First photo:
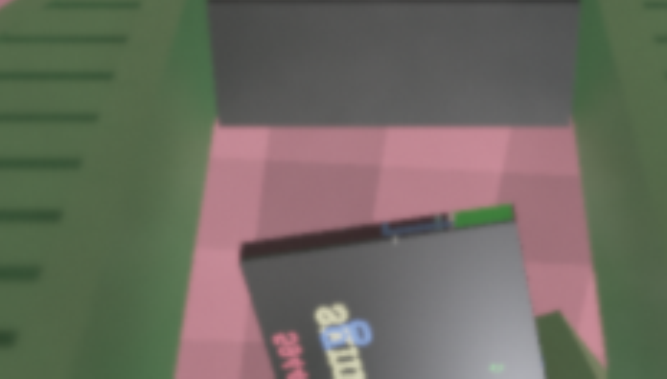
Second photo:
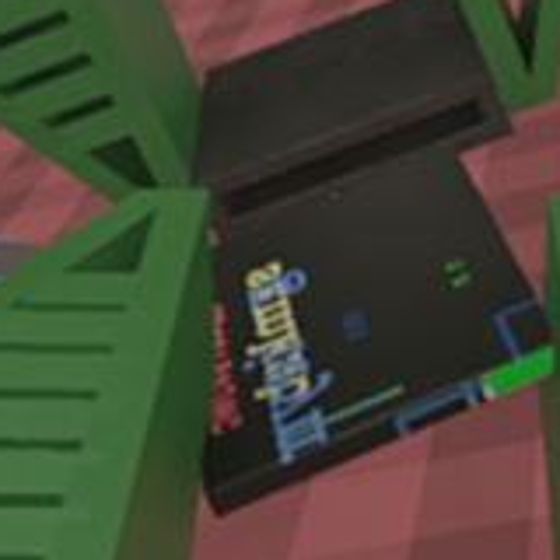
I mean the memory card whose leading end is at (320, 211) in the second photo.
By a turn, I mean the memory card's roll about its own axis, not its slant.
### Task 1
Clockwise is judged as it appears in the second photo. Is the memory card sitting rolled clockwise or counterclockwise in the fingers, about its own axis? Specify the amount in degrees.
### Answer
21 degrees counterclockwise
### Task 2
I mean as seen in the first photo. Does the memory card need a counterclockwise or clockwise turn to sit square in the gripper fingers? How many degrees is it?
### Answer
21 degrees counterclockwise
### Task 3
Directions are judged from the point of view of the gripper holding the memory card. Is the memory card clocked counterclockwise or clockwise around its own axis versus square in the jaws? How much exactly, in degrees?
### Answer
21 degrees counterclockwise
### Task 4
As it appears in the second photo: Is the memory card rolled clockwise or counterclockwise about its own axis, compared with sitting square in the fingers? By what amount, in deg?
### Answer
21 degrees counterclockwise
